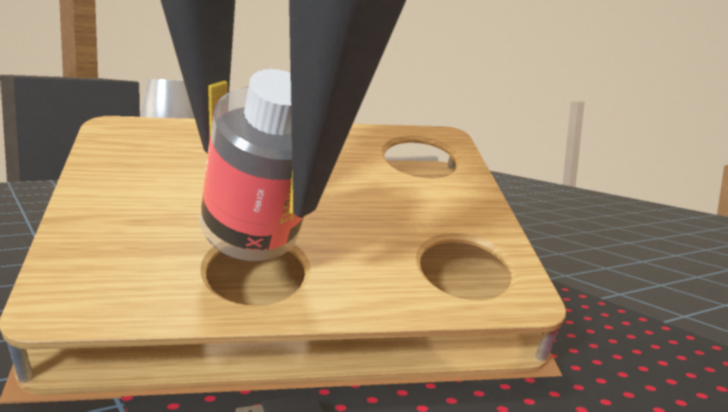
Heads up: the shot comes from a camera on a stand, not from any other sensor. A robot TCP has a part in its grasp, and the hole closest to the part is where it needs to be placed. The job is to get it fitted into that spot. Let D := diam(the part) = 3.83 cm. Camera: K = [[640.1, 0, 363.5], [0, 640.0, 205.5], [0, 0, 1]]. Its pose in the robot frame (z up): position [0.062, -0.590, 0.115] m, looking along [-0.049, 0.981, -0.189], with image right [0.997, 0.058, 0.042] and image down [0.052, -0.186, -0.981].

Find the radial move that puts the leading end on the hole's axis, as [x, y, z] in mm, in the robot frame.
[3.6, -3.1, -1.8]

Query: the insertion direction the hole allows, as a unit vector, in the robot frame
[-0.10, 0.41, -0.91]

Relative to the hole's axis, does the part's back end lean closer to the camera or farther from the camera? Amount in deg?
closer, 9°

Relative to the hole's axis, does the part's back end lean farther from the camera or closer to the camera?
closer

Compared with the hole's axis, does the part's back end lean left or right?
right

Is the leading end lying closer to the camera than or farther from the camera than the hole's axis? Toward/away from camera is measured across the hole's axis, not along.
farther

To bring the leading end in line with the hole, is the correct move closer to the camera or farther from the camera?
closer
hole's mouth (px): [256, 267]
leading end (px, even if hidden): [249, 226]
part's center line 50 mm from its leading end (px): [271, 125]
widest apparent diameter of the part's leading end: 89 px
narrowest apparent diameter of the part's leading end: 64 px
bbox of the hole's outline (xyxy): [205, 236, 305, 301]
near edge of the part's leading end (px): [247, 259]
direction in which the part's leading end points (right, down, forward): [-0.26, 0.69, 0.67]
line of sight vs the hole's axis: 49°
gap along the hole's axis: 17.5 mm
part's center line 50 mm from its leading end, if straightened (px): [251, 110]
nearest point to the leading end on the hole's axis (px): [256, 232]
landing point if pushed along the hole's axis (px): [249, 260]
